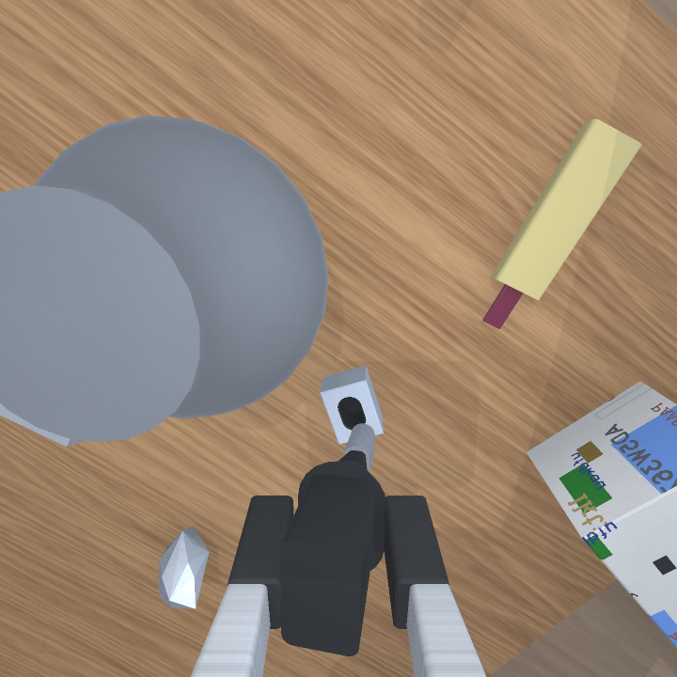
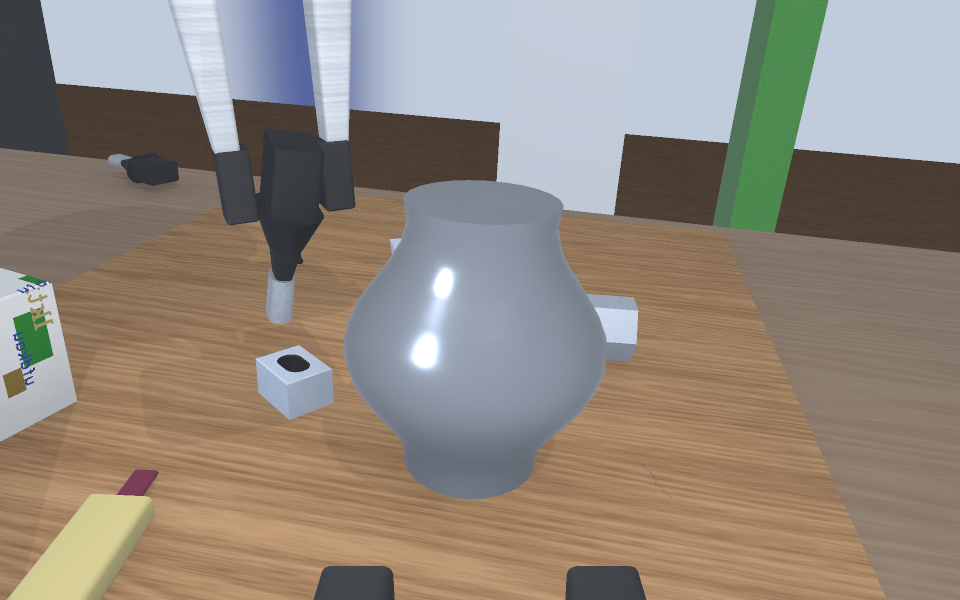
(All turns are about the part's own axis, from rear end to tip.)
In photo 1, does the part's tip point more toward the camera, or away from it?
away
